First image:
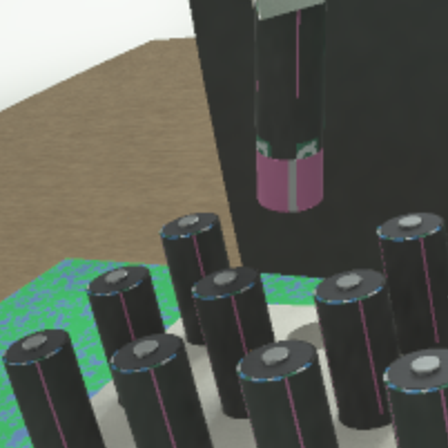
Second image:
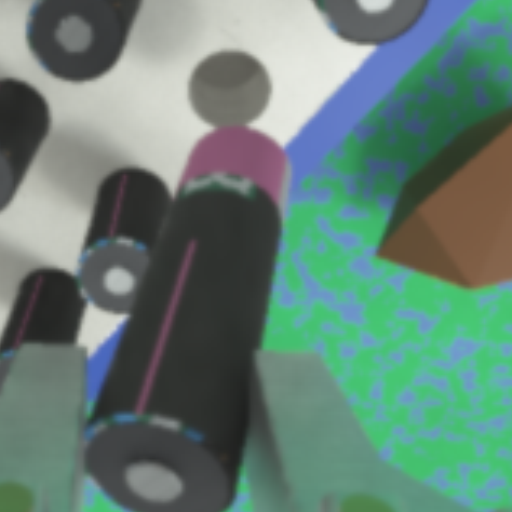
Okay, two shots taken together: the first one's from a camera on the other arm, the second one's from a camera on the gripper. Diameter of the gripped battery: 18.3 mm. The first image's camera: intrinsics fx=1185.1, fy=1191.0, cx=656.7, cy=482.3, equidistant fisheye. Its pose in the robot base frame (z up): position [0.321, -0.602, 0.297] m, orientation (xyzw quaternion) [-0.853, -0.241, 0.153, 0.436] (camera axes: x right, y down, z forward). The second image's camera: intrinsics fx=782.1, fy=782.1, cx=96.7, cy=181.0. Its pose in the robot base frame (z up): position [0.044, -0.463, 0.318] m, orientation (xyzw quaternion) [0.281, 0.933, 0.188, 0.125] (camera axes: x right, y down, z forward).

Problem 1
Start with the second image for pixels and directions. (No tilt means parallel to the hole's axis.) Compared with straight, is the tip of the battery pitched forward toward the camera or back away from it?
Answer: The tip is pitched forward toward the camera.
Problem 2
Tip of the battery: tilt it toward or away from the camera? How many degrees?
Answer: Away, 7.0°
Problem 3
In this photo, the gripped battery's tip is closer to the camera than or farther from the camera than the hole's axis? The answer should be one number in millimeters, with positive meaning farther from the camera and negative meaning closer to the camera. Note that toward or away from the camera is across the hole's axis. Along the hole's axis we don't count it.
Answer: +0.7
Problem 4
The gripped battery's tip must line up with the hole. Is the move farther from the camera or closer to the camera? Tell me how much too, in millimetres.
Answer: 0.7 mm closer
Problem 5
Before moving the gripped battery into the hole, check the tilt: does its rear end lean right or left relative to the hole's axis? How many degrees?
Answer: 10.6° left
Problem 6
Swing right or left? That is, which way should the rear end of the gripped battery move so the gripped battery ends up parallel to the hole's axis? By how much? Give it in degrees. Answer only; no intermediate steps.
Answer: 10.6° right
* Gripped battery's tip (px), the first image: (290, 197)
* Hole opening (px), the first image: (316, 335)
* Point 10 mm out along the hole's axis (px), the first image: (310, 304)
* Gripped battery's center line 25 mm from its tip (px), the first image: (289, 114)
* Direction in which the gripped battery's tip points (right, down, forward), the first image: [-0.15, 0.75, 0.64]
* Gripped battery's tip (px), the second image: (238, 169)
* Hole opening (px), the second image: (229, 90)
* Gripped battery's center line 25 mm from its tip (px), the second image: (215, 255)
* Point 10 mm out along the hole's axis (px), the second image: (230, 105)
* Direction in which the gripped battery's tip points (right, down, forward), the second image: [0.29, -0.53, 0.80]
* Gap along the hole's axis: 42.6 mm
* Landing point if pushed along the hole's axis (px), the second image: (232, 93)
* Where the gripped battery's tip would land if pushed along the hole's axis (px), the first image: (318, 334)
